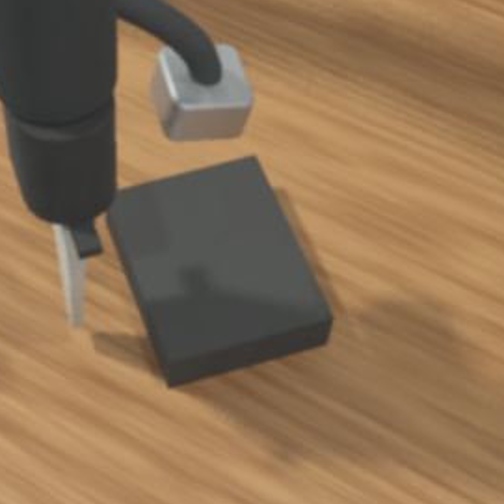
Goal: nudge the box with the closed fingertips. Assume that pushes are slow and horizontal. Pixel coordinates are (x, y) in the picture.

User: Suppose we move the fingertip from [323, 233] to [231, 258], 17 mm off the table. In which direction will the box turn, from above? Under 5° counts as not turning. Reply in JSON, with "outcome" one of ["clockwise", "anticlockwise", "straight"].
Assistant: {"outcome": "straight"}

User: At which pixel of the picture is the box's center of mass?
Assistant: [213, 267]

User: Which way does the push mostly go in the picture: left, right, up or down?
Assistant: left
